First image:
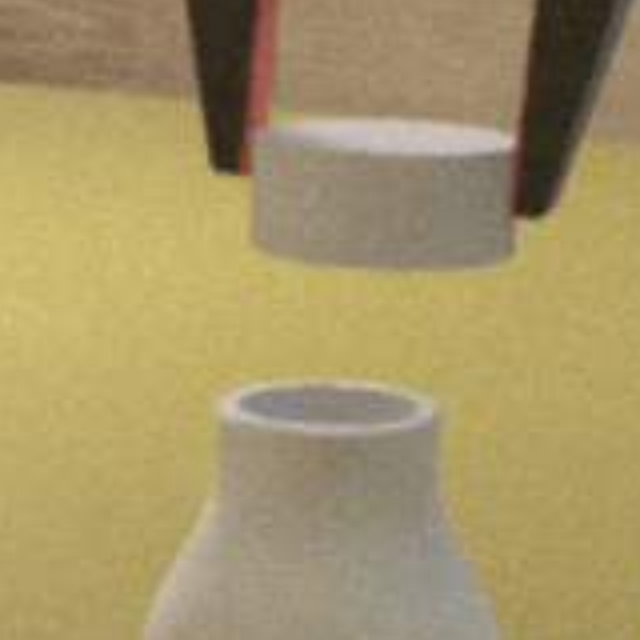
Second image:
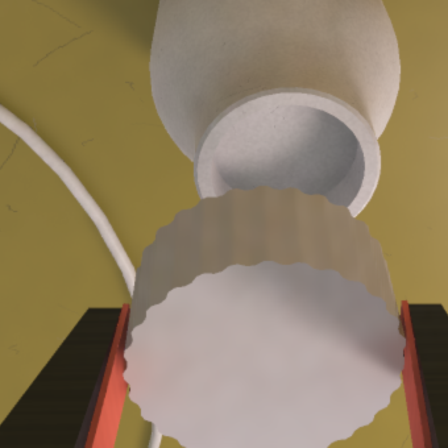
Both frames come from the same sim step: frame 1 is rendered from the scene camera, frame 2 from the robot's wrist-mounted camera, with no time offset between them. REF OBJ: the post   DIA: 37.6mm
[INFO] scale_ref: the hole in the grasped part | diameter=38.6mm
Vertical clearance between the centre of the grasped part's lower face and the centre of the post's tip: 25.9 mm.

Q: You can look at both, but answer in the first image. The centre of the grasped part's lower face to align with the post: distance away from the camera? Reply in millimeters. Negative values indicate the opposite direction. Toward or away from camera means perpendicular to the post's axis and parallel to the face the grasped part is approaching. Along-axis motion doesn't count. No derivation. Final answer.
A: -5

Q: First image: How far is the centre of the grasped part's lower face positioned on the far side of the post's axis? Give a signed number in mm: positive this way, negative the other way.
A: 5

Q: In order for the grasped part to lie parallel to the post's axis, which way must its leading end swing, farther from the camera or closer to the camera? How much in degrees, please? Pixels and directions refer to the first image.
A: Farther, 1°

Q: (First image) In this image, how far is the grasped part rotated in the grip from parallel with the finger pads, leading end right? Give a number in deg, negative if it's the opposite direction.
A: 4
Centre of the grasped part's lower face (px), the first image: [381, 247]
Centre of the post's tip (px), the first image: [329, 405]
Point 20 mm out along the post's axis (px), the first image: [333, 287]
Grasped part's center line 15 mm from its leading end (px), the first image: [385, 157]
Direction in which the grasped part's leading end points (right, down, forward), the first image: [-0.03, 0.96, 0.27]
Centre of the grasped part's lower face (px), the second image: [263, 288]
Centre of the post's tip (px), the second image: [288, 172]
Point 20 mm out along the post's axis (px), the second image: [296, 234]
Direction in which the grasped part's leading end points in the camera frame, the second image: [-0.09, -0.52, 0.85]
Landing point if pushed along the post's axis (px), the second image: [258, 202]
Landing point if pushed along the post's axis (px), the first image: [375, 399]
